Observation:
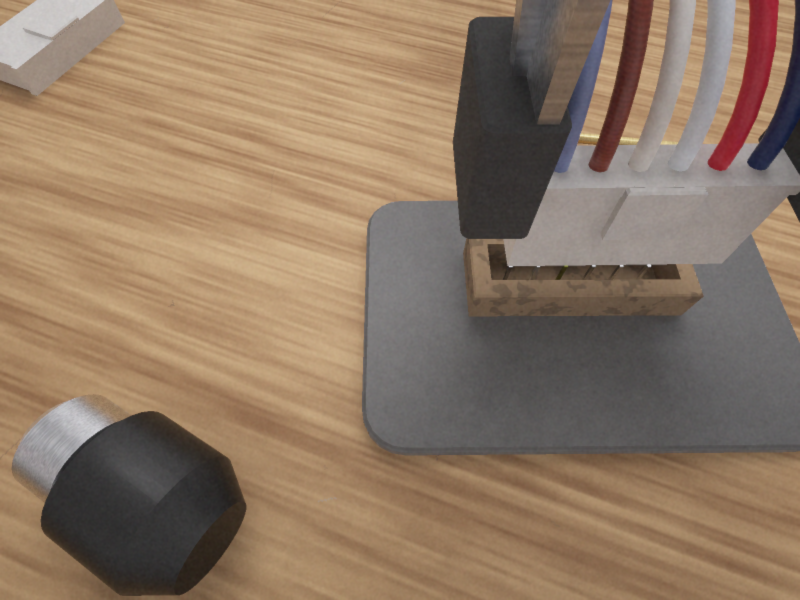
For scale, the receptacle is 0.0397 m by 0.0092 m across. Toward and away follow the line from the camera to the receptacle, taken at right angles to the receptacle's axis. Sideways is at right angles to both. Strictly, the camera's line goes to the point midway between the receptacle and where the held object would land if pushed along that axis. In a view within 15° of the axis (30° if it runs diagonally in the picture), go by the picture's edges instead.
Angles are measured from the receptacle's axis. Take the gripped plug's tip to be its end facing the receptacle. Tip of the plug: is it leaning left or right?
Right.
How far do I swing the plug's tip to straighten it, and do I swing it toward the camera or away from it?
2°, away from the camera
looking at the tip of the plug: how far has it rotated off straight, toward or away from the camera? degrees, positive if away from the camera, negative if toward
-2°
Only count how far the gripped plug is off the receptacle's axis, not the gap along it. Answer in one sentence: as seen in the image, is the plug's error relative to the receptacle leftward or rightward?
Its error is rightward.
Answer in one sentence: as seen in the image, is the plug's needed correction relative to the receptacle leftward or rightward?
Its needed correction is leftward.
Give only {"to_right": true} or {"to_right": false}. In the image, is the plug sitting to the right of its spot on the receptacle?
{"to_right": true}
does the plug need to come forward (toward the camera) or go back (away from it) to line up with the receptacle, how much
back, 3.3 mm
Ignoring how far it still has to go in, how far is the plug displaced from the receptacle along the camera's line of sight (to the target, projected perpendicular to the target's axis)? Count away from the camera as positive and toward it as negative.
-3.3 mm
